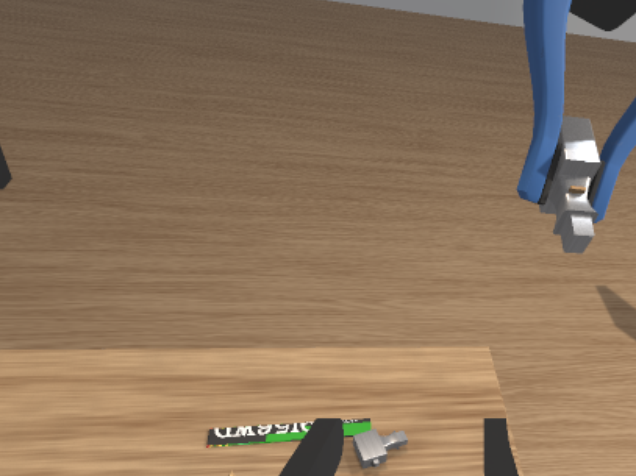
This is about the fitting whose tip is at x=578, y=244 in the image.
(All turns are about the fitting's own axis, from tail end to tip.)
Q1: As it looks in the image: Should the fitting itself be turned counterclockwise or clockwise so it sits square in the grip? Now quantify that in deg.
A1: Clockwise, 19°
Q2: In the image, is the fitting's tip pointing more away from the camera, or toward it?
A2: Toward
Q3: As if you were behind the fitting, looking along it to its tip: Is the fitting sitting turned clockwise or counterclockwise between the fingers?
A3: Clockwise
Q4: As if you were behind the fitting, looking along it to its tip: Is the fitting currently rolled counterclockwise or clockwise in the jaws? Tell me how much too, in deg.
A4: Clockwise, 19°
